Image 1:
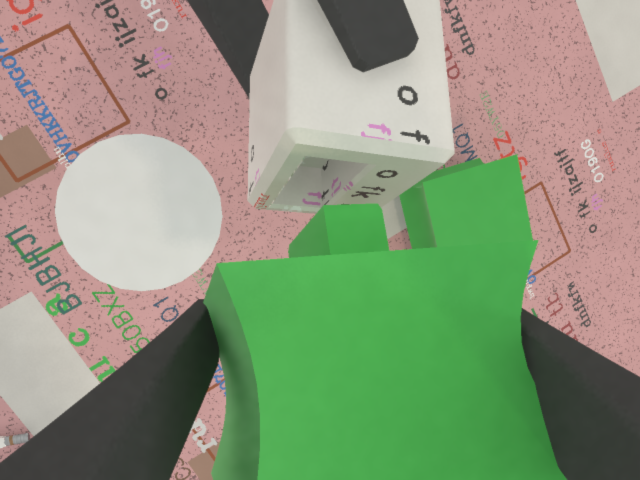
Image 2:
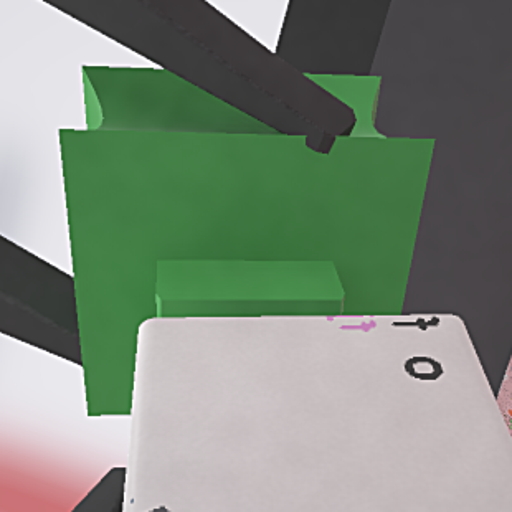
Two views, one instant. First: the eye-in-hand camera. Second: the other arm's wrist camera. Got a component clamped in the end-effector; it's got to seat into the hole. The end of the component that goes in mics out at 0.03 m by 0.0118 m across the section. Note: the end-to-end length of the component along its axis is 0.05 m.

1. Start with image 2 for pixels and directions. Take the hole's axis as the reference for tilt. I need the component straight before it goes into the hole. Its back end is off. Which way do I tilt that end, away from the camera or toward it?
Toward the camera.
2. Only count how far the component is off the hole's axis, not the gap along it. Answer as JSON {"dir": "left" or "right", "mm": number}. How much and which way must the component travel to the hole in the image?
{"dir": "right", "mm": 7.8}
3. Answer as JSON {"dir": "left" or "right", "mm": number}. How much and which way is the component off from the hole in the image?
{"dir": "left", "mm": 7.8}
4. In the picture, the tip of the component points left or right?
right
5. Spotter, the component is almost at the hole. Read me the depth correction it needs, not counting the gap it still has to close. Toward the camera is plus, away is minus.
-1.0 mm
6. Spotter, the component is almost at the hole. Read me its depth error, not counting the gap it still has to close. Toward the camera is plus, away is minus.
+1.0 mm
